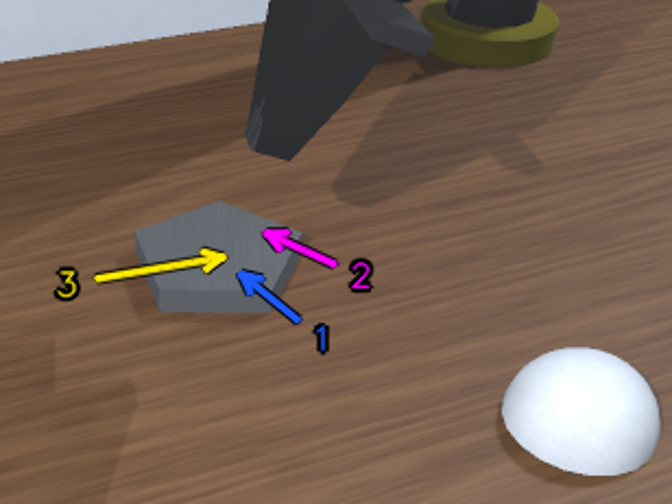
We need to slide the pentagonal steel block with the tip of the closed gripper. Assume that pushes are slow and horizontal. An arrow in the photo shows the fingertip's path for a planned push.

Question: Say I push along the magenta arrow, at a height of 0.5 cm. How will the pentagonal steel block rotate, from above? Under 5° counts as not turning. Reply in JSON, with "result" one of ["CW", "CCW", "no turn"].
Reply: {"result": "CCW"}
